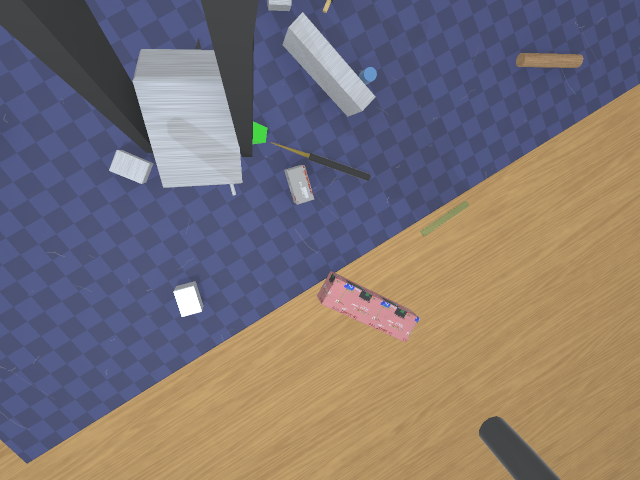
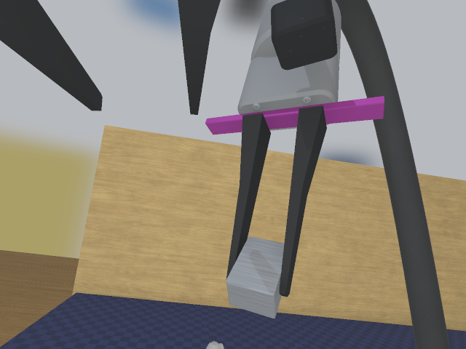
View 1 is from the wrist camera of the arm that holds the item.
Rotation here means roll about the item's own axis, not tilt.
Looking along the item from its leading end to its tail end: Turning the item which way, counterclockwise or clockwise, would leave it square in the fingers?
Counterclockwise
